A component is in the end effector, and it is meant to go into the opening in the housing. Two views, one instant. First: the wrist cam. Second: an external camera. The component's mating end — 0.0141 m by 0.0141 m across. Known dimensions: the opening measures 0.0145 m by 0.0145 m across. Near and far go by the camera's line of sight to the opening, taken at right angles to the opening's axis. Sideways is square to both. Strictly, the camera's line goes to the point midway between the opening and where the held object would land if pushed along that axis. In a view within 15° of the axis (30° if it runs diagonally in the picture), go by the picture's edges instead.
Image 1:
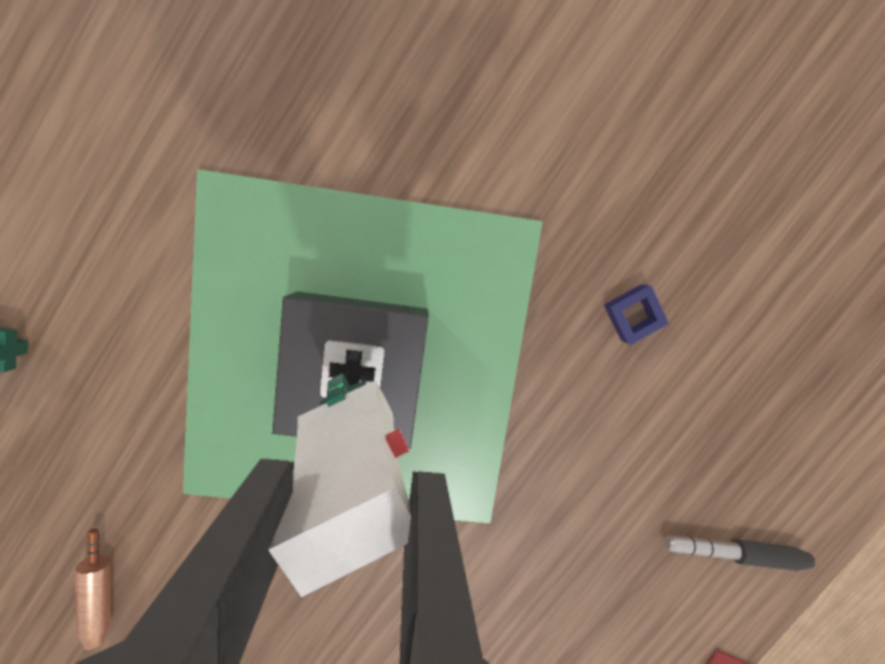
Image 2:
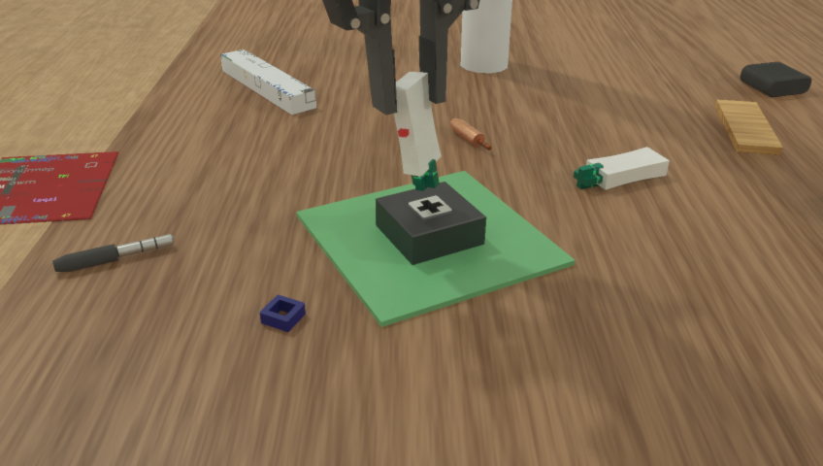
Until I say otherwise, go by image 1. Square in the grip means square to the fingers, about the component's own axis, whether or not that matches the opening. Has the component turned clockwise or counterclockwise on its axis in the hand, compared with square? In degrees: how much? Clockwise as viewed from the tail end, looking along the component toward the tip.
30° counterclockwise

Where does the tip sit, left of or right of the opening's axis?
right

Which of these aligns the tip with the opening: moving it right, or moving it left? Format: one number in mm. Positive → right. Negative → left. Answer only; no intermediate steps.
-2

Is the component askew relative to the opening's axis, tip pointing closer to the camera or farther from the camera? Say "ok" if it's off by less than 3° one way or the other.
ok

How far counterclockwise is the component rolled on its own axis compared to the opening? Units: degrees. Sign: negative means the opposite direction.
31

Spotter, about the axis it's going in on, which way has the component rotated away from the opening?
Counterclockwise

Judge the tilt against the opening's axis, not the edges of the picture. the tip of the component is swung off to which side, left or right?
left

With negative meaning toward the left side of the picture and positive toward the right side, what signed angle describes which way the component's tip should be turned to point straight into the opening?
+10°

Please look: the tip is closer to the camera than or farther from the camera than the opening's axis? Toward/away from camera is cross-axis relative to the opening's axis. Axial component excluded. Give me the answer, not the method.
farther

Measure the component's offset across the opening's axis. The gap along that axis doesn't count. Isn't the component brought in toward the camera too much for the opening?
No
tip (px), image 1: (346, 396)
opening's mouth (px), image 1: (352, 372)
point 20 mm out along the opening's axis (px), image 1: (341, 392)
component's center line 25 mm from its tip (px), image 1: (346, 438)
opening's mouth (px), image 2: (430, 206)
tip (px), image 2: (426, 184)
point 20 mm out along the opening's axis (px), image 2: (430, 173)
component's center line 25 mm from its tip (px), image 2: (418, 143)
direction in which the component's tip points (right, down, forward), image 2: [0.16, 0.82, 0.54]
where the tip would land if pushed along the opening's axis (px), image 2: (425, 203)
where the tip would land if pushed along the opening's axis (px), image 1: (352, 384)
